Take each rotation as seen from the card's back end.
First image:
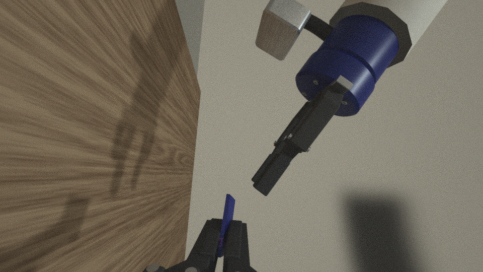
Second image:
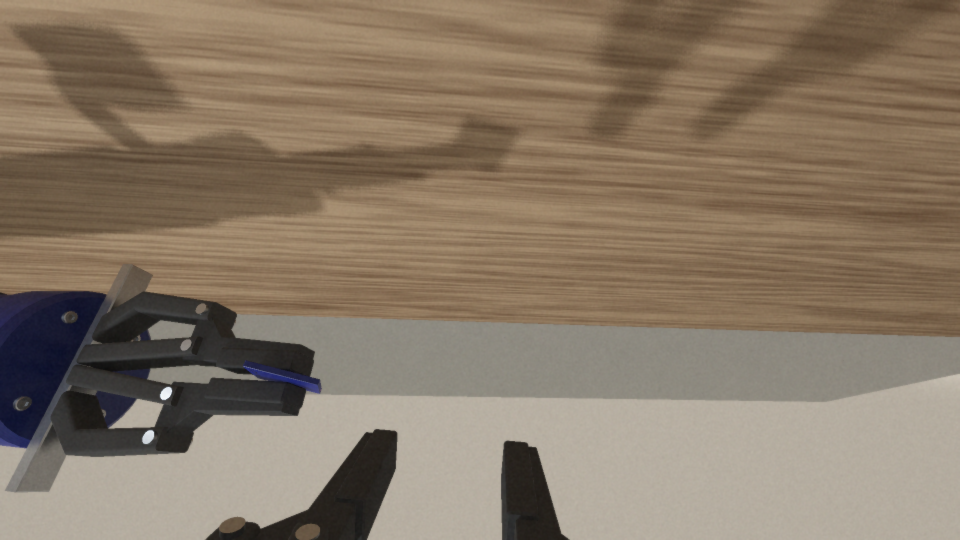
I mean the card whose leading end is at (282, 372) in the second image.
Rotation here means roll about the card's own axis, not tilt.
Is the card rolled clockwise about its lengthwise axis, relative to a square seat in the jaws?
No
